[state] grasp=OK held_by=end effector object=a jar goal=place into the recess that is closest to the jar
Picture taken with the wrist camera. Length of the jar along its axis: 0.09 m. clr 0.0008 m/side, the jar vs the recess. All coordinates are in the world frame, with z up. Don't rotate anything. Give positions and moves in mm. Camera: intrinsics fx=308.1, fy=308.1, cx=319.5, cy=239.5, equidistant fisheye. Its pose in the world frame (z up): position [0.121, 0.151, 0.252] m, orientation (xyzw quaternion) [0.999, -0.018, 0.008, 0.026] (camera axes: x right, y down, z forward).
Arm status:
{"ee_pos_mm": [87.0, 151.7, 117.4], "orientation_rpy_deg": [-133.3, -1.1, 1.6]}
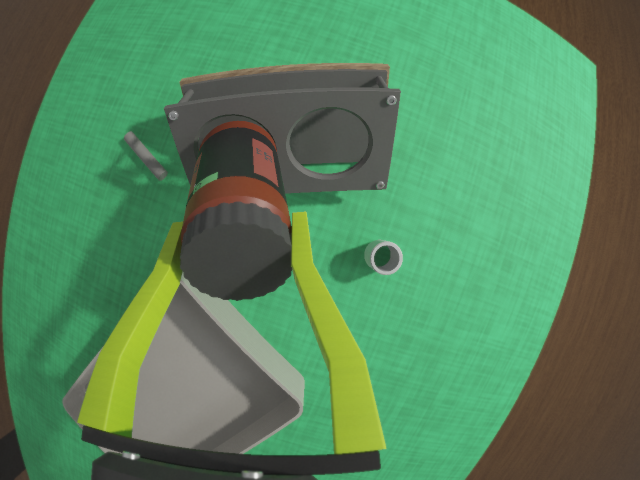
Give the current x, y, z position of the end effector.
[87.0, 151.7, 117.4]
